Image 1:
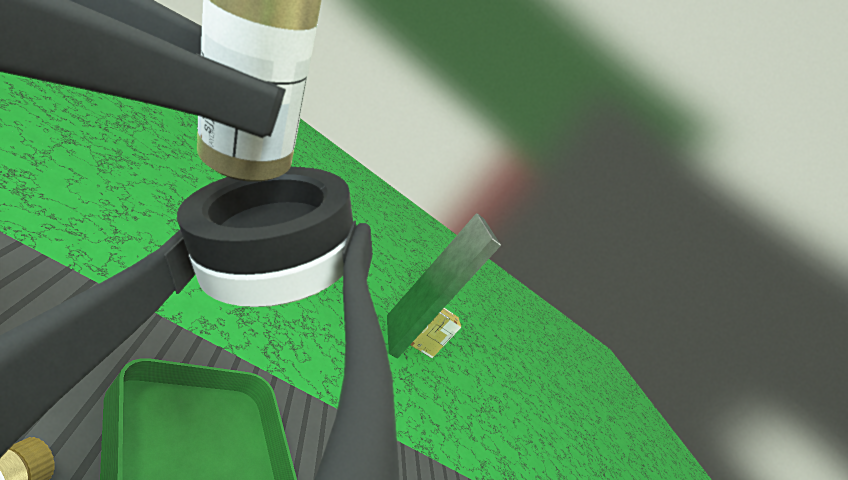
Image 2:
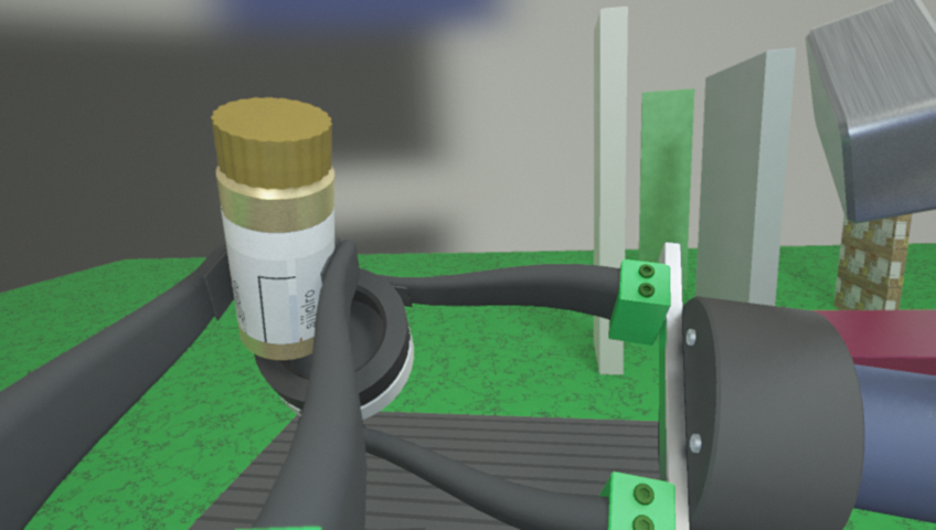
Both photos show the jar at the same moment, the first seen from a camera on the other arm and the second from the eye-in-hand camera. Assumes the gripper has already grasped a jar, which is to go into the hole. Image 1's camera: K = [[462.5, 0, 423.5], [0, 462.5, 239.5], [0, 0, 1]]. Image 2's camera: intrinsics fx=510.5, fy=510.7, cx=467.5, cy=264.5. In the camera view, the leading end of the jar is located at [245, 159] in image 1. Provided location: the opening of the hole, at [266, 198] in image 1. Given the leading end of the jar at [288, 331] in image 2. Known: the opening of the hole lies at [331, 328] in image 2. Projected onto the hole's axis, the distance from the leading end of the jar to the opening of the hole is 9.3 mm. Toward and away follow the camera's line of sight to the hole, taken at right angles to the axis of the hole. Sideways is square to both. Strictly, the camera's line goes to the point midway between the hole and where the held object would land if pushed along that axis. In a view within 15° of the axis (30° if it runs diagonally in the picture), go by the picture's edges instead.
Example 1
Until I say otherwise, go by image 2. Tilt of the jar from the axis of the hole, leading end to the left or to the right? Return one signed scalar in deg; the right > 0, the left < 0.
-18

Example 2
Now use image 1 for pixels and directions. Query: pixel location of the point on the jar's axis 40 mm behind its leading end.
[260, 35]

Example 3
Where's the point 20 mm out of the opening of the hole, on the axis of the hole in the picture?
[253, 136]

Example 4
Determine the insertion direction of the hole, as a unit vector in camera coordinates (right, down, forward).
[0.02, 0.86, 0.52]

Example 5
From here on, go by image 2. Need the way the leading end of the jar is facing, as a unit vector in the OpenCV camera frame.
[-0.16, 0.80, 0.59]

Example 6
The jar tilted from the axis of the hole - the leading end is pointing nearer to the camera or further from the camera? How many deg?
nearer, 10°

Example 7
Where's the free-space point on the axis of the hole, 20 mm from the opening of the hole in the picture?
[316, 298]

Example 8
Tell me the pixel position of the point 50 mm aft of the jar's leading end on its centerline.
[278, 194]

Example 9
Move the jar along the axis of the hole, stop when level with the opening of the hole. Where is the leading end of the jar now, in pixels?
[296, 344]

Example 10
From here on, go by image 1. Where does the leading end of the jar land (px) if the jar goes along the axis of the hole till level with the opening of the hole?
[251, 186]
